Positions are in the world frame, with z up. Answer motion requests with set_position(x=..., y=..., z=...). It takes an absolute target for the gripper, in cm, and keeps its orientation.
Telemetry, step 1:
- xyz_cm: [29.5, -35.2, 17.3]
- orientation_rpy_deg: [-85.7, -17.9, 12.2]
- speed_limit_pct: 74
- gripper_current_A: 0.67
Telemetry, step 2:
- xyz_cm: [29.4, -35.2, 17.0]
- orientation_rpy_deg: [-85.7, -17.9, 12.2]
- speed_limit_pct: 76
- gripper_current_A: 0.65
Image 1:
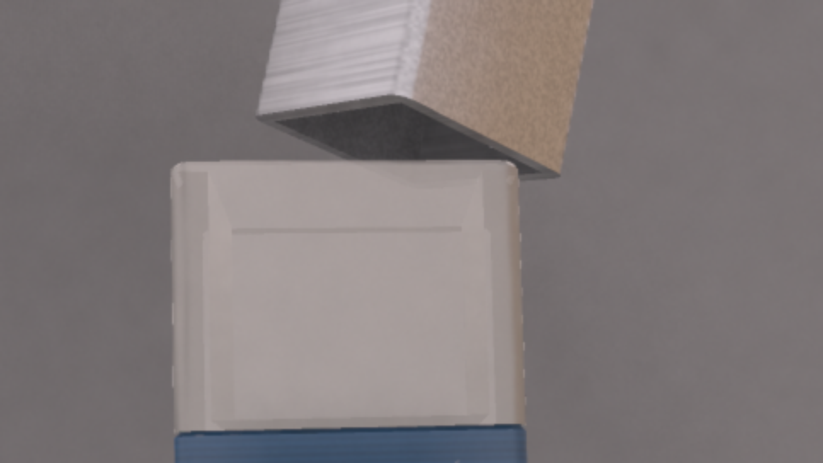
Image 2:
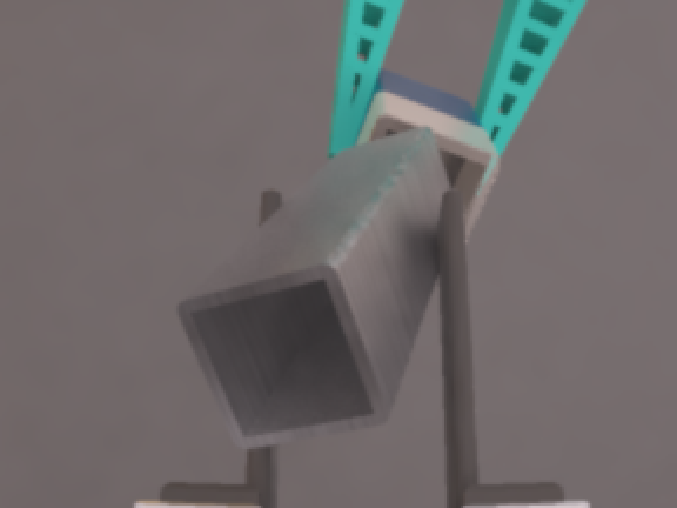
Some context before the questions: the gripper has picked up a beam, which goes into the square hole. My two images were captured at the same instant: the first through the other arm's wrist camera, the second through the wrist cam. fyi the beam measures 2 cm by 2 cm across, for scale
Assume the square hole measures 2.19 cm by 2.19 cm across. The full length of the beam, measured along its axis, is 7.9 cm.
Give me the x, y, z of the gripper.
[29.4, -35.2, 17.0]
